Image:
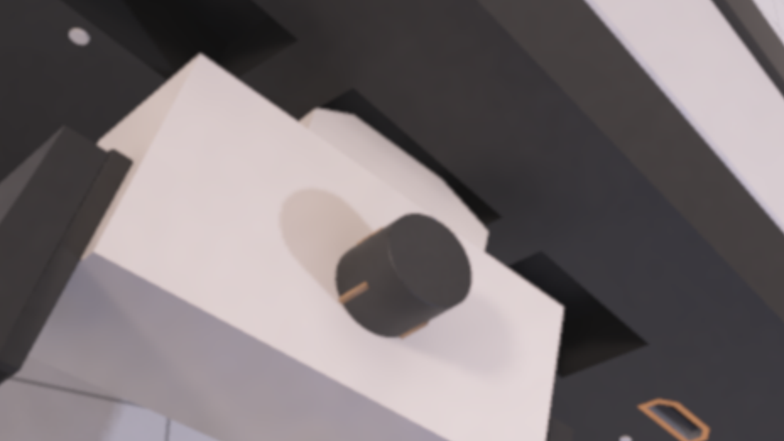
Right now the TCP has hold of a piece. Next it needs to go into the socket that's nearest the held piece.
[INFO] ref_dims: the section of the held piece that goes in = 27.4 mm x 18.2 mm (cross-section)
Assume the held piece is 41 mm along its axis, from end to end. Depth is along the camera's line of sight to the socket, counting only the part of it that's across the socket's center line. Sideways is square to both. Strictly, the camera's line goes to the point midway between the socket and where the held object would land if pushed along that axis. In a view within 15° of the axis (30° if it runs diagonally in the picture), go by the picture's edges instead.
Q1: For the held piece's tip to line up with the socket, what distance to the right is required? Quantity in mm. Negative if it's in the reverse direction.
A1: 2
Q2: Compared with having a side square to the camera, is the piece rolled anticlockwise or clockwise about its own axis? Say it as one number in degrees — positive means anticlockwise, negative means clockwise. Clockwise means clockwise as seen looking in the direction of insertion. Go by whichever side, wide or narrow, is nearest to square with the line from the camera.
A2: -26
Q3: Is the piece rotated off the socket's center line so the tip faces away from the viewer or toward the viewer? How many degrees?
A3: 0 degrees
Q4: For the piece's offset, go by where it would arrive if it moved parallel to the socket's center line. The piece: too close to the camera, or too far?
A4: Too close
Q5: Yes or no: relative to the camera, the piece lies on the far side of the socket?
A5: No
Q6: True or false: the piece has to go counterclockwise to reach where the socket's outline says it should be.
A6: False.
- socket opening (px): (383, 182)
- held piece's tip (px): (375, 164)
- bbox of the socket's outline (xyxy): [253, 87, 503, 262]
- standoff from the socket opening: 0 mm
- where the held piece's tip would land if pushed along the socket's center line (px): (376, 163)
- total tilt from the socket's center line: 0 degrees
